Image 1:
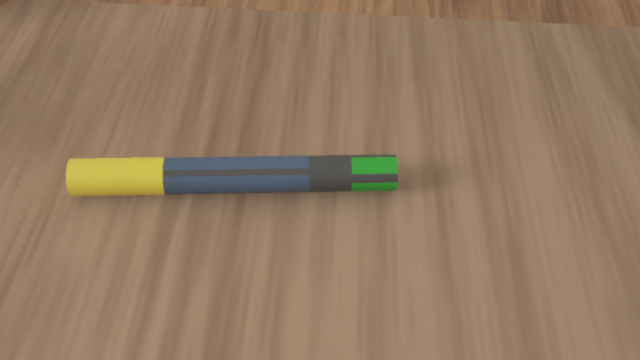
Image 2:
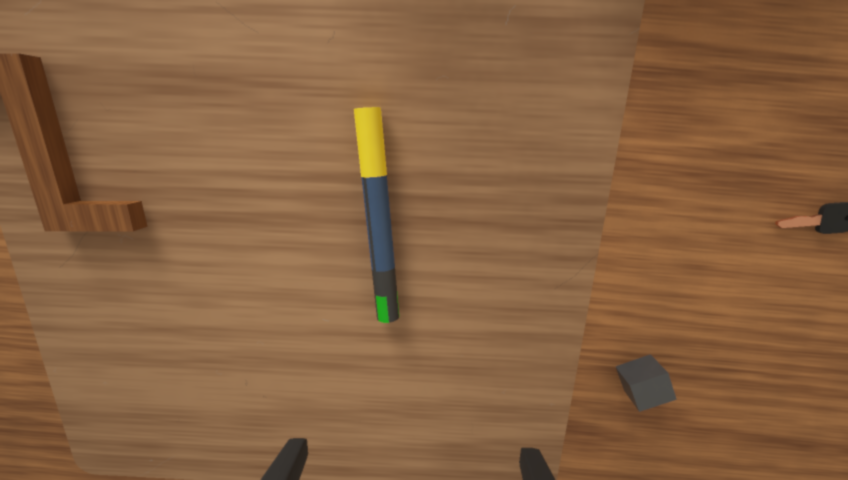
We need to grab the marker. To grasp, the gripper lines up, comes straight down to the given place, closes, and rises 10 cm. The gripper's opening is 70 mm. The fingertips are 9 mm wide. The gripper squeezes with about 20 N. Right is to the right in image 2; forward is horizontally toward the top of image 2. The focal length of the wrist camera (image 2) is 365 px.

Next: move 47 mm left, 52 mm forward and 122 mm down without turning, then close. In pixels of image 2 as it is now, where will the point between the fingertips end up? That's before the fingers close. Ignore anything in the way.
[346, 213]

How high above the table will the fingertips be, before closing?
23 mm

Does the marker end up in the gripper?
No.
